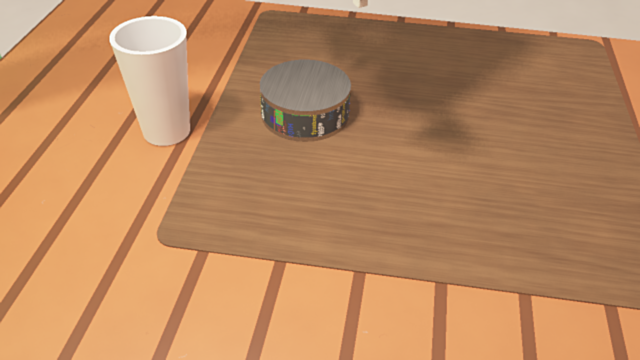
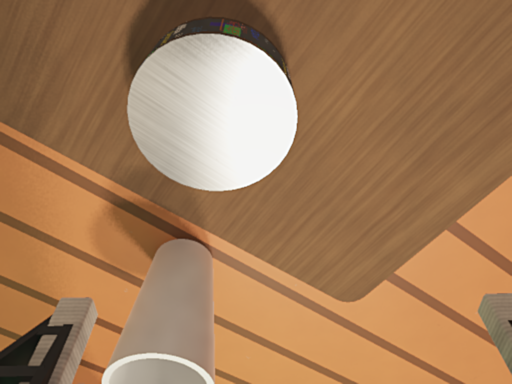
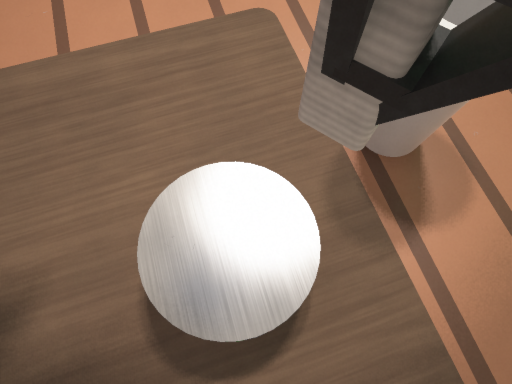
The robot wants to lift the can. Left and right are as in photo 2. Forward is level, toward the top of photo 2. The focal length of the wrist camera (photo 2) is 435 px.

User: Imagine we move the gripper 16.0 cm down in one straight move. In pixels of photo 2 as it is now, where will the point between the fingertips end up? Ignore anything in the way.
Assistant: [270, 92]

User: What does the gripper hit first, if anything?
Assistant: The can

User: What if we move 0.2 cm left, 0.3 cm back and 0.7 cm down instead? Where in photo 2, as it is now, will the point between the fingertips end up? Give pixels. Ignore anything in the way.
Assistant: [277, 293]

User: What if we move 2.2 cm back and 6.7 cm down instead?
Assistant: [275, 221]

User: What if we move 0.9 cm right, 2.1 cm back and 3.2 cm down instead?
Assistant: [303, 276]

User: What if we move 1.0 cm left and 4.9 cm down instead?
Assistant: [251, 201]

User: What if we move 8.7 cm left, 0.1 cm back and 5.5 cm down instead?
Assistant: [51, 195]

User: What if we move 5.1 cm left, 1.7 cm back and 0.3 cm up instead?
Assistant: [111, 351]

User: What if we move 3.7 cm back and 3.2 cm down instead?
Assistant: [278, 306]
